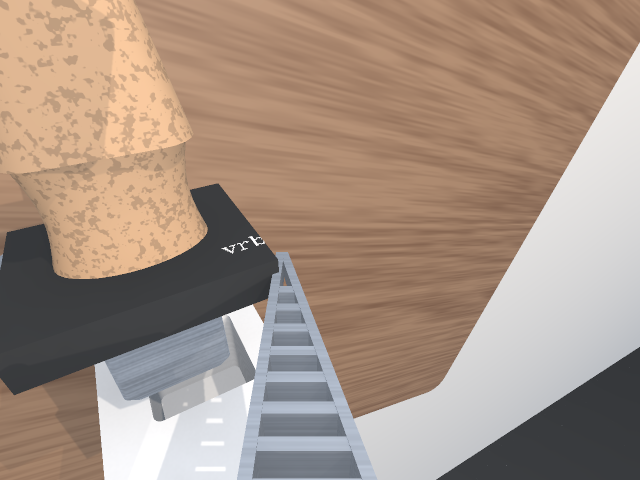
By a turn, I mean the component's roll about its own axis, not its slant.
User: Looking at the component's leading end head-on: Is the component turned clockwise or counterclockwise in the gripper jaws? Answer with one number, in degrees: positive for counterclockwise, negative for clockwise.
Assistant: -30.0
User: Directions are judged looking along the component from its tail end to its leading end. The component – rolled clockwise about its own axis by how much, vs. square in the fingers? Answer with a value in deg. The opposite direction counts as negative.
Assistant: -30.0
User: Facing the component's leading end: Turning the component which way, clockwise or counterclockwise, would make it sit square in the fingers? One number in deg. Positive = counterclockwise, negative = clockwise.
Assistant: 30.0
